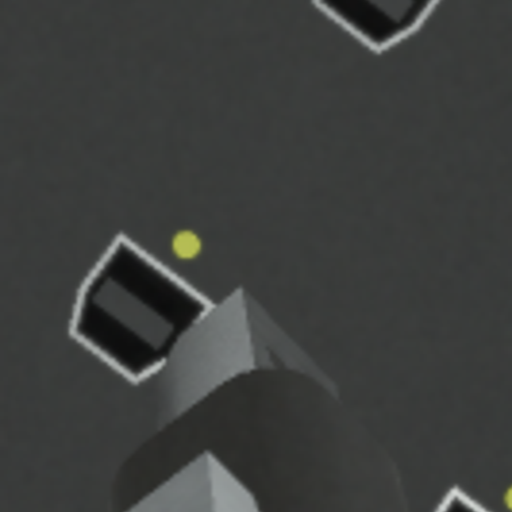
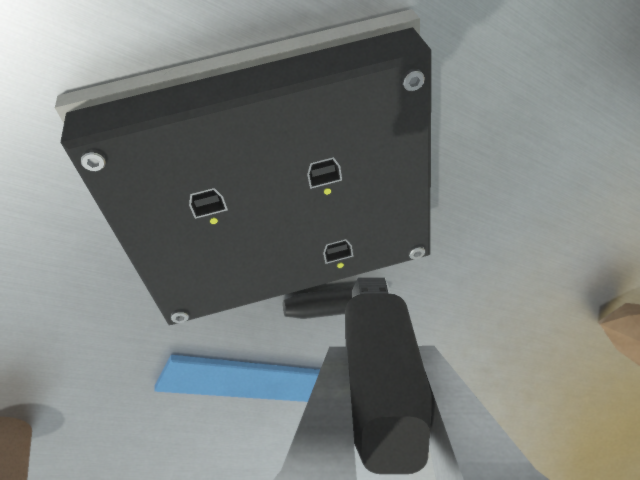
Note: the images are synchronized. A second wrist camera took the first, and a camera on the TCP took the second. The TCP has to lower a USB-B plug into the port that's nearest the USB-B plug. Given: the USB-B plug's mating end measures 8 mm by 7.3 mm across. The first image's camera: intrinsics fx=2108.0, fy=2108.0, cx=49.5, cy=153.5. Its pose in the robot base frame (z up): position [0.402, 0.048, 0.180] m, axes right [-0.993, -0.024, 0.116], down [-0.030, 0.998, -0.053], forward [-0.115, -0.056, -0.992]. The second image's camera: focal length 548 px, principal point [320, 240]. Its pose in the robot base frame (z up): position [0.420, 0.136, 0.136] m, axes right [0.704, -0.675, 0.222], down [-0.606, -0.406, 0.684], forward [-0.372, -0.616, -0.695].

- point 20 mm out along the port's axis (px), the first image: [181, 320]
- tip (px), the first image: [237, 373]
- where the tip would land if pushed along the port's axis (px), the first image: [115, 343]
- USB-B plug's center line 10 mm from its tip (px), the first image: [251, 467]
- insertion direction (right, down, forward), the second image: [-0.22, -0.68, 0.69]
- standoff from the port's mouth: 45.5 mm
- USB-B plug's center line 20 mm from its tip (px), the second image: [379, 345]
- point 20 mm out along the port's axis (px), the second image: [342, 221]
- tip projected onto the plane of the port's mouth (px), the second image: [322, 164]
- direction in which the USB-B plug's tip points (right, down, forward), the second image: [0.01, -0.38, 0.93]
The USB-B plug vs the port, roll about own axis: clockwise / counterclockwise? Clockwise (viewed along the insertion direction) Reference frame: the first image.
clockwise
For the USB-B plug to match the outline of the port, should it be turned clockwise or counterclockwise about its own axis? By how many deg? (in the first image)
9.6 deg counterclockwise
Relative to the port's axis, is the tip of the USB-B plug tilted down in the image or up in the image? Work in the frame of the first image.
up
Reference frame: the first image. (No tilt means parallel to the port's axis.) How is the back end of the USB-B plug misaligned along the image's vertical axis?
Tilted down
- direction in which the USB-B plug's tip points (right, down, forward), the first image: [0.01, -0.38, 0.93]
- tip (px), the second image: [371, 292]
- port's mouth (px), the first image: [134, 313]
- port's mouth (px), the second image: [324, 172]
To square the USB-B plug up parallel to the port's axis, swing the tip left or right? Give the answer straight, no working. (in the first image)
left
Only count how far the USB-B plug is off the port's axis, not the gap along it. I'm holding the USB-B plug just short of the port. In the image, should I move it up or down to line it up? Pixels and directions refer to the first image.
up
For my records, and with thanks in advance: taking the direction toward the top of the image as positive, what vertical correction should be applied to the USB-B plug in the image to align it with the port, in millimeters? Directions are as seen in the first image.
+2.3 mm
